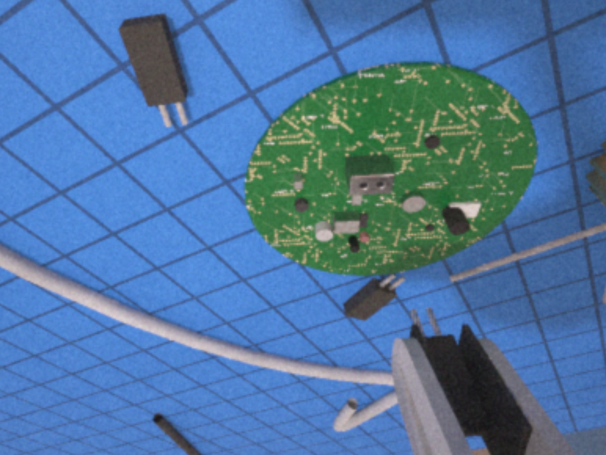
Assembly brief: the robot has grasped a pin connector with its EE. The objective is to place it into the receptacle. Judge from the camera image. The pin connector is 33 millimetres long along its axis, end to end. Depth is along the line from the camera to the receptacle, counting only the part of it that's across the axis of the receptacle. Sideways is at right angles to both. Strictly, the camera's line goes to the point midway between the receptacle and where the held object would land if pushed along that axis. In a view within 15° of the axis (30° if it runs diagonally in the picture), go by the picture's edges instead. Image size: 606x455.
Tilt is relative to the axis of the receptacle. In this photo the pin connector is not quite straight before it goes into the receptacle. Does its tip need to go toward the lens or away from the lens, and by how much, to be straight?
Away from the lens, 8.4°
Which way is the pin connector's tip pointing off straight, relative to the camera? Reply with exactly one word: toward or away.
toward
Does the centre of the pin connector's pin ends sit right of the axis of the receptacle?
yes
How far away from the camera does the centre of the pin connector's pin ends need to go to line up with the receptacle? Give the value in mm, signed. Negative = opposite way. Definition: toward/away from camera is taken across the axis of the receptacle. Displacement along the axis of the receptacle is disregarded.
-34.3
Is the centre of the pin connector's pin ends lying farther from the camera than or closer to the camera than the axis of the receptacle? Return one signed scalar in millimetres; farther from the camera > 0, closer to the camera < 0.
34.3
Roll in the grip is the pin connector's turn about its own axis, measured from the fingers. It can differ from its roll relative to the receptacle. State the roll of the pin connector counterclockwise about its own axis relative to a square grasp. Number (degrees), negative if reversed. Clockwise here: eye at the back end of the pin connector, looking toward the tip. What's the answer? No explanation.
0.0
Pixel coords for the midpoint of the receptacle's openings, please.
(372, 185)
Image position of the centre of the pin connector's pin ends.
(420, 309)
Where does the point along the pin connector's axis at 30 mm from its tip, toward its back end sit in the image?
(462, 422)
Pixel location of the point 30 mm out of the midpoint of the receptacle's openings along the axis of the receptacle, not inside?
(398, 268)
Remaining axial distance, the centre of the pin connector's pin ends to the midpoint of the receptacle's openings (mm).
23.6 mm
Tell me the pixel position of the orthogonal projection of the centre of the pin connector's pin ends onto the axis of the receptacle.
(391, 248)
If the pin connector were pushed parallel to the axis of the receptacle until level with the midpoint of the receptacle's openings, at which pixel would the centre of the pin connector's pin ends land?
(400, 247)
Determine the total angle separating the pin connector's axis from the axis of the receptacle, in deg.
8.6 degrees
